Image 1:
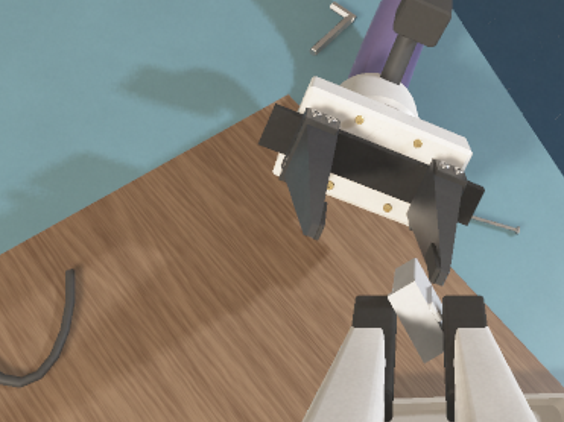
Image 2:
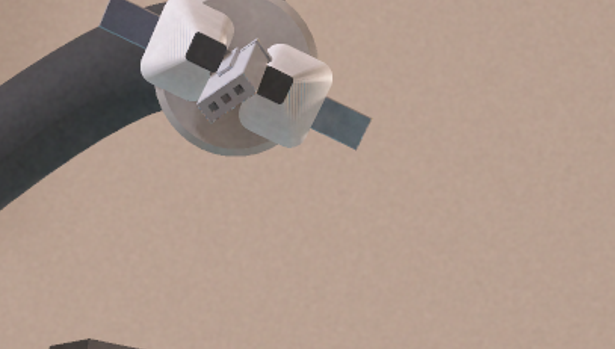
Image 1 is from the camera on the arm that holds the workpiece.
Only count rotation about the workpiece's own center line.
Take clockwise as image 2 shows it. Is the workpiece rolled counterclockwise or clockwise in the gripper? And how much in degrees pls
30° clockwise
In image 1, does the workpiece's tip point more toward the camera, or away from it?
away
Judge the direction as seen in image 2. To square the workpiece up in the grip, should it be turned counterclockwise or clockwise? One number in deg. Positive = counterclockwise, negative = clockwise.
30
